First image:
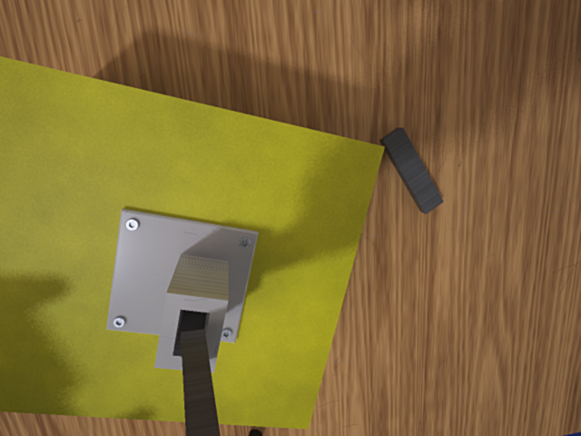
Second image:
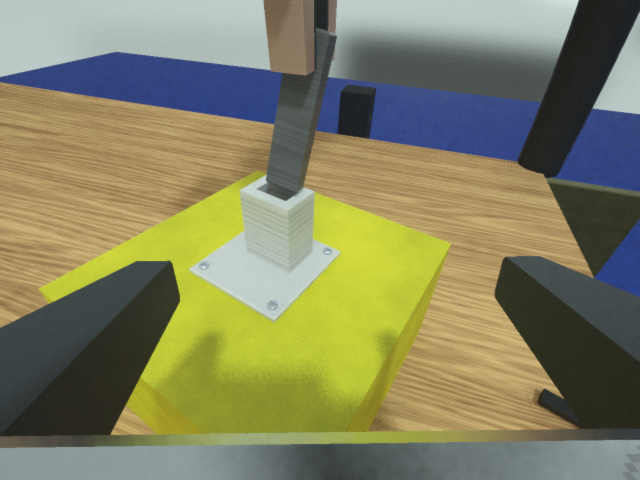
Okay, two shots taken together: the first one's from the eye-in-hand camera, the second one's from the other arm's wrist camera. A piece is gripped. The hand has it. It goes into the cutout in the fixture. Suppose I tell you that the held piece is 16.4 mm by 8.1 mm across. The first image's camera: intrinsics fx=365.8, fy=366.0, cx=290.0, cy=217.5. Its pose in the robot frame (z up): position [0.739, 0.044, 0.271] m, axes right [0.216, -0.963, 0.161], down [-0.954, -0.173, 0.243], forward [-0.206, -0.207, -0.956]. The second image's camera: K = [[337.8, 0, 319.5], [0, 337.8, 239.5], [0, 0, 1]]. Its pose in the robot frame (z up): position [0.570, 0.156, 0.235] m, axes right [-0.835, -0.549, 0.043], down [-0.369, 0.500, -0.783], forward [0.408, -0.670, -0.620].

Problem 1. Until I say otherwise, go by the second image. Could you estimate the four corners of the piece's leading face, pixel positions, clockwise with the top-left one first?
(267, 182), (274, 178), (300, 188), (295, 193)
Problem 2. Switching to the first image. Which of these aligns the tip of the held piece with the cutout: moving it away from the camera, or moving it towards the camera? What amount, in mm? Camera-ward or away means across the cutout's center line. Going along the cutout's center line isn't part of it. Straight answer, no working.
3.2 mm towards
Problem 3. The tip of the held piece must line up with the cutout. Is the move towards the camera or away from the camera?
towards
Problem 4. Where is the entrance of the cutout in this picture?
(191, 334)
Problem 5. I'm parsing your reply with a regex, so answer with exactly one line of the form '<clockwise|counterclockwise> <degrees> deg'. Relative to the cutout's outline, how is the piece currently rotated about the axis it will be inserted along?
counterclockwise 11 deg
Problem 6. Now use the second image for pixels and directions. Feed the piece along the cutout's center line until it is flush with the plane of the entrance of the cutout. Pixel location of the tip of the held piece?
(284, 191)
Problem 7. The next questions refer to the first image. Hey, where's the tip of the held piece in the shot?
(193, 347)
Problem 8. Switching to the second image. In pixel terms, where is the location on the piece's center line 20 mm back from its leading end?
(291, 145)
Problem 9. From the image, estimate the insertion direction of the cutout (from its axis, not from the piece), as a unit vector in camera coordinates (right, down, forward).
[-0.04, 0.78, 0.62]
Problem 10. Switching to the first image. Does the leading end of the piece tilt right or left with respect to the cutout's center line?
left
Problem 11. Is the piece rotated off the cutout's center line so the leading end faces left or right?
left
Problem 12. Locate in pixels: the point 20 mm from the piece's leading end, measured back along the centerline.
(197, 392)
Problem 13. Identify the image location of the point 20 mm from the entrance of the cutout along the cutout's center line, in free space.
(184, 370)
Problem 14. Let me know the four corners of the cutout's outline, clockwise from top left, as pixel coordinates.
(180, 309), (209, 312), (201, 358), (172, 355)
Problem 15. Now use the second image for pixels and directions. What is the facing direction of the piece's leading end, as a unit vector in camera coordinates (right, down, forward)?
[-0.23, 0.81, 0.54]
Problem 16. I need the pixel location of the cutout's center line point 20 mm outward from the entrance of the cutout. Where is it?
(275, 152)
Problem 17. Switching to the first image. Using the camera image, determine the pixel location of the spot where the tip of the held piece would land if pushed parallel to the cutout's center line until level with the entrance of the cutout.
(194, 342)
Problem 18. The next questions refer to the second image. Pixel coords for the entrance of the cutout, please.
(277, 190)
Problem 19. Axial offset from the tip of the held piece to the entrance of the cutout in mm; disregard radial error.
3.3 mm
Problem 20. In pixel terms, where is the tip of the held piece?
(284, 185)
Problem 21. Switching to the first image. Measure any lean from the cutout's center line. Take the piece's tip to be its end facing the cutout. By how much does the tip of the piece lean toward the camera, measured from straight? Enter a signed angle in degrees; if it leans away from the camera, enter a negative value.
7°
